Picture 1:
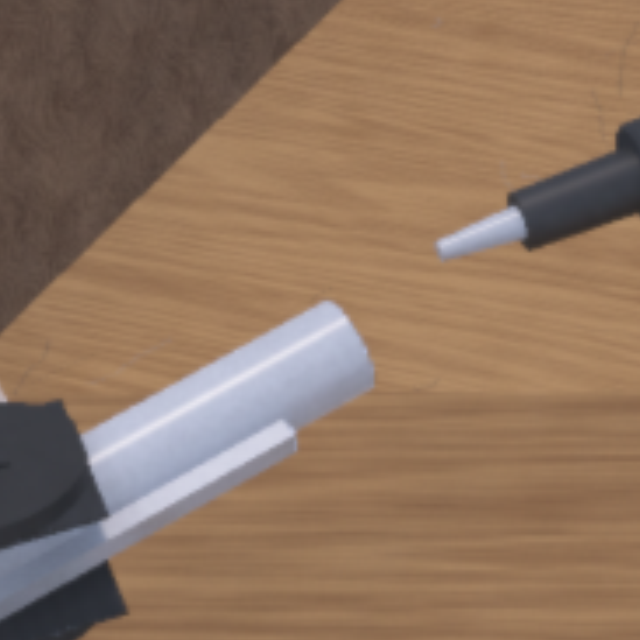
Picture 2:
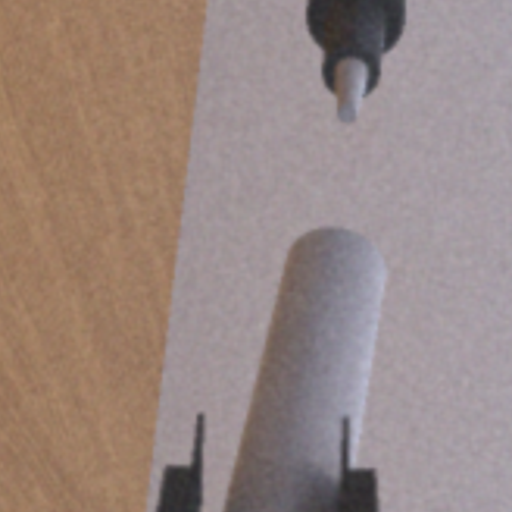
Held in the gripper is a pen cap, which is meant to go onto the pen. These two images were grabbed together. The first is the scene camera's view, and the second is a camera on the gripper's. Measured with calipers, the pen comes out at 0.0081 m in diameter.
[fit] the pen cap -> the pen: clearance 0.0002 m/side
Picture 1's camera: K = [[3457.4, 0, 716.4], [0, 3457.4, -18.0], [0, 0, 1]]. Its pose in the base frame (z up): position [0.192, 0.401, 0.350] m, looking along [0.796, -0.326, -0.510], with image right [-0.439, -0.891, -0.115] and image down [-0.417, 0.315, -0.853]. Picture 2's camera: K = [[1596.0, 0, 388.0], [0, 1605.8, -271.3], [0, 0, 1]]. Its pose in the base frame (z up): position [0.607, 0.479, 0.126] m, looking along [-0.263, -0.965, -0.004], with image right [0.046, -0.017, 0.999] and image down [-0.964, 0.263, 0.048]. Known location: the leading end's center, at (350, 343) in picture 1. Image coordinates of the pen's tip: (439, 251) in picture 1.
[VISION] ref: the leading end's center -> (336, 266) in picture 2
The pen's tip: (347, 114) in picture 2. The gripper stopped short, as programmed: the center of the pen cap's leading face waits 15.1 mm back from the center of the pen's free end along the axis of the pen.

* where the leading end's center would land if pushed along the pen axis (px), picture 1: (473, 297)
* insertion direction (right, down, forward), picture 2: [0.02, -0.26, 0.96]
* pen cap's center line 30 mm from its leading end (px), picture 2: (290, 487)
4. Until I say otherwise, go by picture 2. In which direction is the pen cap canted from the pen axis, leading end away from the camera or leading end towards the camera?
towards
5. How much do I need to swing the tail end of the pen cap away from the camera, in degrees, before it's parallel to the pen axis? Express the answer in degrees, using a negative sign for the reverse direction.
-7
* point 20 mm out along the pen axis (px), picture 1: (278, 311)
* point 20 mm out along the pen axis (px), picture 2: (339, 207)
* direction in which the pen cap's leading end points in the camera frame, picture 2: [0.11, -0.37, 0.92]
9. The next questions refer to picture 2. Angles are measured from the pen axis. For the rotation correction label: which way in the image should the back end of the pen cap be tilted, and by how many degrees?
Right, 5°
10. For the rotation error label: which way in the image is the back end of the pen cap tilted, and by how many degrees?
Left, 5°
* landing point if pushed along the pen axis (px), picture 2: (342, 192)
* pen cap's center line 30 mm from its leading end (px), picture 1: (115, 474)
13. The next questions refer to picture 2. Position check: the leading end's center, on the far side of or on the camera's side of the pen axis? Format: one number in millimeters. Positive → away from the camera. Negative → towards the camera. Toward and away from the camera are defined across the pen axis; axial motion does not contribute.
10
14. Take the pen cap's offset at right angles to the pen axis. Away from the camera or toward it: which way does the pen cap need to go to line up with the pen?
toward
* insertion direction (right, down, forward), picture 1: [0.89, -0.32, 0.33]
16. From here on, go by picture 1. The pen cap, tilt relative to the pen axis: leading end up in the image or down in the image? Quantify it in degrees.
up, 8°
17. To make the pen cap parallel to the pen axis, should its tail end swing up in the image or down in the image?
up
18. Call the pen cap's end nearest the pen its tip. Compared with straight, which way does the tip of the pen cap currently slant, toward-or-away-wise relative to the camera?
Away from the camera
